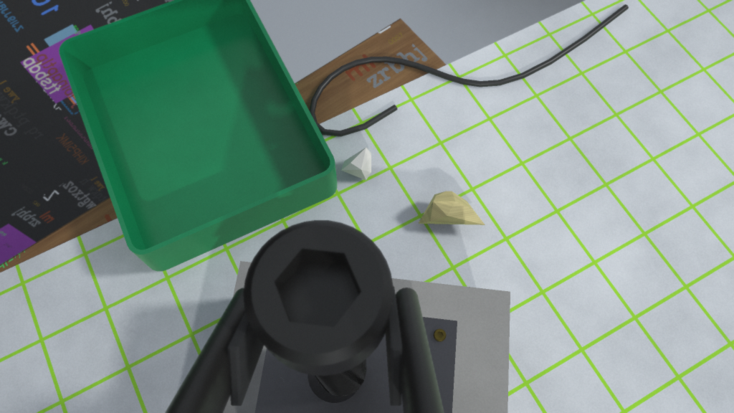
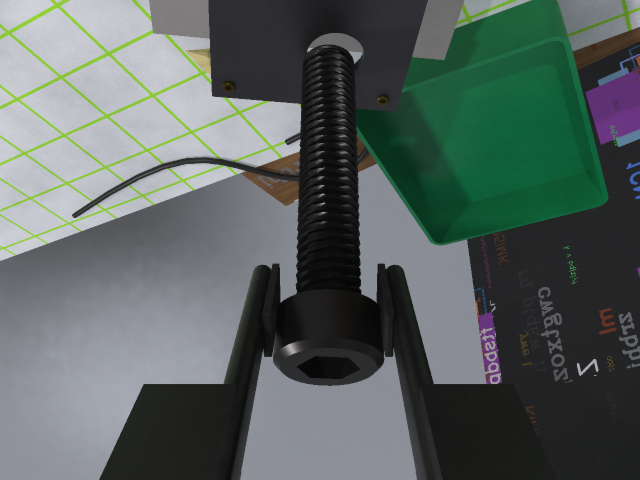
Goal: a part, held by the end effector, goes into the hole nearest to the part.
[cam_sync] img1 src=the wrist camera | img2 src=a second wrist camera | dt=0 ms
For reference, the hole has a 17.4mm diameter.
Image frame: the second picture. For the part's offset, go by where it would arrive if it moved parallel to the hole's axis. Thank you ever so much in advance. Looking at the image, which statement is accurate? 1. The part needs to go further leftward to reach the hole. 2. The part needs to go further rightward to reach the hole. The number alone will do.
2
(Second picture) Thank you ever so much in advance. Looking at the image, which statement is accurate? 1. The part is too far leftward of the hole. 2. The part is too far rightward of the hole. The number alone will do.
1
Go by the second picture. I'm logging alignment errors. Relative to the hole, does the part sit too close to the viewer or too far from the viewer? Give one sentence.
It sits too far from the viewer.
